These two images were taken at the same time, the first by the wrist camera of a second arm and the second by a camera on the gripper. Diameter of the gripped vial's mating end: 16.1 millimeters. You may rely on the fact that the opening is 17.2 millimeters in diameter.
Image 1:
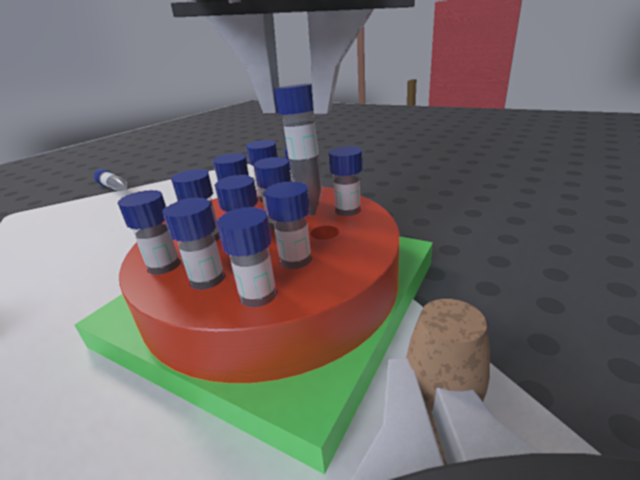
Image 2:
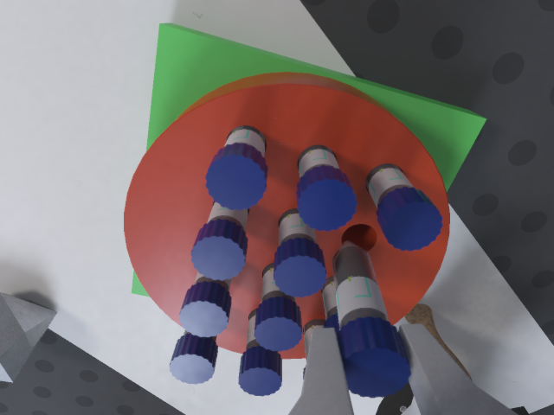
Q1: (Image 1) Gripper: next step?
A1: Tilt the gripped vial's tail end 2° right and 4° to the near side, pivoting on its leading end. Shift the gripped vial 6 mm right and 5 mm to the near side. Then slide it straight in.
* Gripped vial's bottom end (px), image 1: x=312, y=215
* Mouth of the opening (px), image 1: x=324, y=232
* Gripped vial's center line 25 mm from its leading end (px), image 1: x=306, y=174
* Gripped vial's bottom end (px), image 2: x=347, y=244
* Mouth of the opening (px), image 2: x=359, y=239
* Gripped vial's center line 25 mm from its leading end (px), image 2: x=354, y=277
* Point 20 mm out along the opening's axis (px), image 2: x=367, y=264
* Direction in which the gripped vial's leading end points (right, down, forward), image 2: [0.07, -0.43, 0.90]
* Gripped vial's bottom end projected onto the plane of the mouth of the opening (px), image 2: x=344, y=233
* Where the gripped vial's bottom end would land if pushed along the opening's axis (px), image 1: x=314, y=229
